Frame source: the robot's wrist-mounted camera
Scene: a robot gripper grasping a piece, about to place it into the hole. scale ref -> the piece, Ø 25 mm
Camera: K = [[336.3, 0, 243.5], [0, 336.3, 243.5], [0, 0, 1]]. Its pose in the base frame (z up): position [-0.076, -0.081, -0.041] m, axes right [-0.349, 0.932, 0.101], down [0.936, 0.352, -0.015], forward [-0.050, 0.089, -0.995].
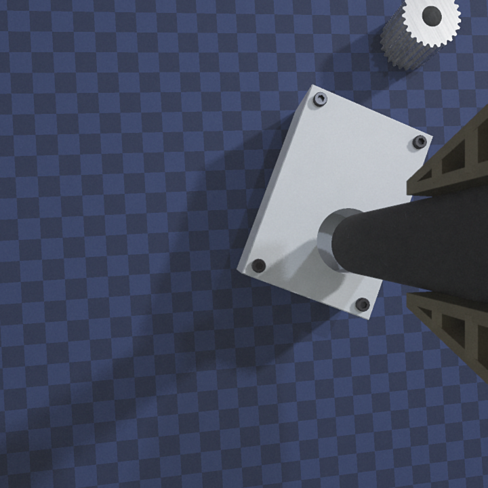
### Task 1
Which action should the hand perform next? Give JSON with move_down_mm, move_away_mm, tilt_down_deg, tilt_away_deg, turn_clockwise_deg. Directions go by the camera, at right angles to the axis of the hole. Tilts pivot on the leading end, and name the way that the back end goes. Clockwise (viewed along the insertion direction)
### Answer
{"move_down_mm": -1.5, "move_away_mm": -1.5, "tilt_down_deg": -1, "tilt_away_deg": 2, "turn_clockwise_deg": 0}

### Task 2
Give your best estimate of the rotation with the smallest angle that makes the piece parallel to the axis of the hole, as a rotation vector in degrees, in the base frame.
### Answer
[-2, -2, 0]

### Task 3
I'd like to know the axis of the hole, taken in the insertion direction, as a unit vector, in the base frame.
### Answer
[0.00, 0.00, -1.00]

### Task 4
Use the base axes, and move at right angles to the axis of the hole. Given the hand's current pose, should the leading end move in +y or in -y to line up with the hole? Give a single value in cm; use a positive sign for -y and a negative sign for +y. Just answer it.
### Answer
0.19

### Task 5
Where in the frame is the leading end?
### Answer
(361, 244)

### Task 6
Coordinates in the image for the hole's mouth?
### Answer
(348, 241)

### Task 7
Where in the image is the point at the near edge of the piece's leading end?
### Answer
(331, 245)

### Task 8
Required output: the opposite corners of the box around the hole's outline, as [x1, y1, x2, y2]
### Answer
[316, 208, 380, 274]

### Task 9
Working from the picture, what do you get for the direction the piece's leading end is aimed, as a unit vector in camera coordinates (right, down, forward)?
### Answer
[-0.06, 0.00, 1.00]

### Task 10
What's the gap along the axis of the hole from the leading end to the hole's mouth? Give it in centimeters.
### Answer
0.86 cm

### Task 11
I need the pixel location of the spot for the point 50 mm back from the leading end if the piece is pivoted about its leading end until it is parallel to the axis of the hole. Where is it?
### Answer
(445, 241)

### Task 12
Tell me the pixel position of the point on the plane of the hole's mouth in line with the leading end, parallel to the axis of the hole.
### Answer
(352, 244)
